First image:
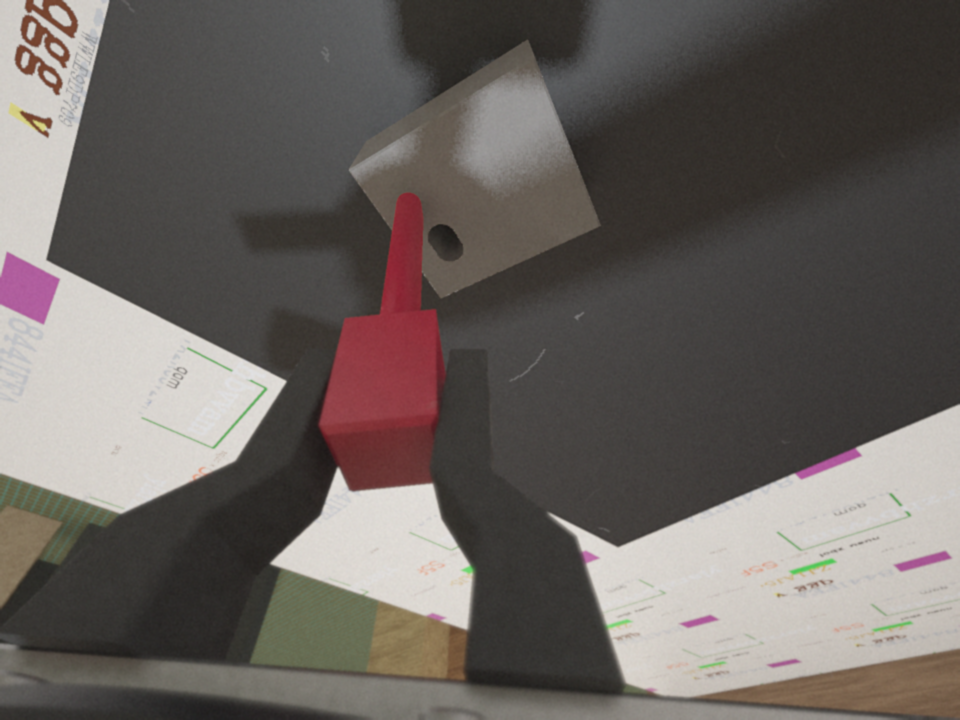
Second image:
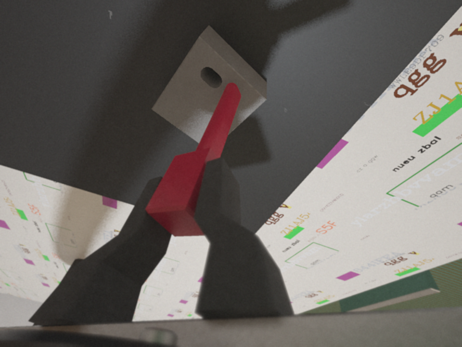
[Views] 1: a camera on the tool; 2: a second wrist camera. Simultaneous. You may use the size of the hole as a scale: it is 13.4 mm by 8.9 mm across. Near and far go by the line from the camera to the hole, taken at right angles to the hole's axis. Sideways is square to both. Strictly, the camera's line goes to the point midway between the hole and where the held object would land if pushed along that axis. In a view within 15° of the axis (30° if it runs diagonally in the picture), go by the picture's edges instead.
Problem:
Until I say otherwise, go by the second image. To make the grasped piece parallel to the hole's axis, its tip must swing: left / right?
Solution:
Left

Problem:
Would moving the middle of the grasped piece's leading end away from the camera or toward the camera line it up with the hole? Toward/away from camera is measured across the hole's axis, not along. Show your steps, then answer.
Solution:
The second image: tip at (233, 92), hole at (211, 78)
The first image: tip at (410, 212), hole at (445, 243)
Let g be the gap along the axis, d the offset away from the second image's camera, and s the offset to the right in the second image
s ≈ 14.8 mm
In the second image it looks 0.6 mm out along the axis: 0.41 g + 0.9 d - 0.12 s = 0.6
In the first image it looks -7.2 mm out along the axis: 0.48 g - 0.74 d - 0.46 s = -7.2
Solving: g = 1.9 mm, d = 1.8 mm
Answer: Toward

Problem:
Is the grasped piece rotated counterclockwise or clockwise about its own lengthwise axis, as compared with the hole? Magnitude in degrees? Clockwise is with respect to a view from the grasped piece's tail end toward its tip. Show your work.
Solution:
Across its tip, its midline runs from (229, 83) to (237, 100)
Matched to the hole, that would run from (226, 85) to (240, 98)
So it's rolled about 25° clockwise
Answer: Clockwise, 25 deg

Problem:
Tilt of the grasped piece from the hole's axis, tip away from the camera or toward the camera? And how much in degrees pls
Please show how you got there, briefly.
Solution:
If it were straight, the grasped piece would be seen about 25° from end-on
It's seen about 29° from end-on
Its tail end leans 29 - 25 = 4° away from the camera, so its tip points toward the camera
Answer: Toward, 4 deg
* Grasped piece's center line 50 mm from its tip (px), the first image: (401, 311)
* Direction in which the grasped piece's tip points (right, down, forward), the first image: [-0.07, -0.66, 0.75]
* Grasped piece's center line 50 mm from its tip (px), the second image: (210, 147)
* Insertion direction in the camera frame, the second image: [0.13, -0.69, 0.71]
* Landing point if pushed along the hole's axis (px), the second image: (233, 90)
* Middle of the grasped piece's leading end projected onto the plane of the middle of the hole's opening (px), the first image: (411, 209)

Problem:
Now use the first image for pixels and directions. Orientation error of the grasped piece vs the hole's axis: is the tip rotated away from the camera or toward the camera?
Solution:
Away

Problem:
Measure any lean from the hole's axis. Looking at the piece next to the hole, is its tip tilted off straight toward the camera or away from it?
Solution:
Its tip is tilted off away from the camera.

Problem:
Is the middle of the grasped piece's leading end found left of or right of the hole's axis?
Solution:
Left
